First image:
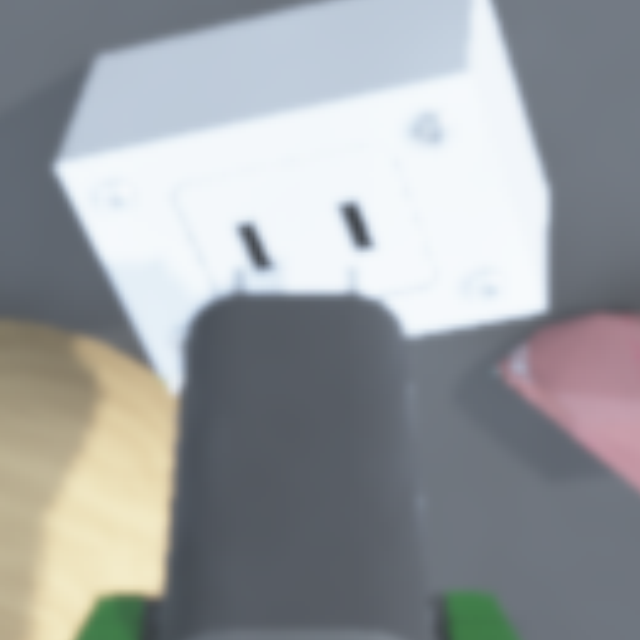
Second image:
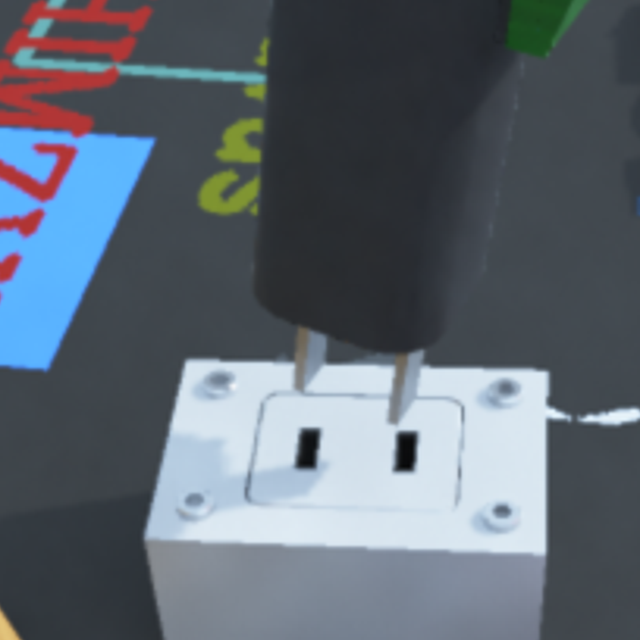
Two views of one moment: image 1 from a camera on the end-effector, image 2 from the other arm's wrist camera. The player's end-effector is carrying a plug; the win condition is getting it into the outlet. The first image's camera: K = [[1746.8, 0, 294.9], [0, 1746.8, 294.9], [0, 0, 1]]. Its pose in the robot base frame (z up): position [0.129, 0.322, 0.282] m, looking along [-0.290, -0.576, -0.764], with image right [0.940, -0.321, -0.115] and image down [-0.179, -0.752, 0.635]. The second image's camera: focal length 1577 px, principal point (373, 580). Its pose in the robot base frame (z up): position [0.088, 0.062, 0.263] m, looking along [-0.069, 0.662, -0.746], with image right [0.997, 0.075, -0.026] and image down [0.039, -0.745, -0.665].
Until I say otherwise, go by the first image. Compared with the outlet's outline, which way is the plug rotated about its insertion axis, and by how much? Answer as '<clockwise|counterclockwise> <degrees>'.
clockwise 19
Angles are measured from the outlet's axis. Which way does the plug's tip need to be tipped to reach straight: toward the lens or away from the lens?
Toward the lens, by 5°.
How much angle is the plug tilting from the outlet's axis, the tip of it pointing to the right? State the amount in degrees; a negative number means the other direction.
-6
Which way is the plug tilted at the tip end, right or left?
Left
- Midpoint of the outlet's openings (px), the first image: (304, 237)
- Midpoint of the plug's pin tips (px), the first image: (295, 287)
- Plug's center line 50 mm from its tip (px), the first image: (295, 610)
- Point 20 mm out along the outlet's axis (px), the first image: (284, 349)
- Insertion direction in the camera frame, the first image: [0.12, -0.63, 0.76]
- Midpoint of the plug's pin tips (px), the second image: (354, 395)
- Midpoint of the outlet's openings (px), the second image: (356, 450)
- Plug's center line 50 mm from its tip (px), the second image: (403, 21)
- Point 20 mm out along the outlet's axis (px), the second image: (351, 329)
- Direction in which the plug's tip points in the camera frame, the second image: [-0.11, 0.68, 0.73]
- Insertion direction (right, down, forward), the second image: [0.03, 0.67, 0.75]
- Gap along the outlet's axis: 9.4 mm
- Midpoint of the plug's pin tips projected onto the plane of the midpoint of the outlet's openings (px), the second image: (356, 449)
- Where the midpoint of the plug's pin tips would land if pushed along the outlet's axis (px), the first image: (304, 236)
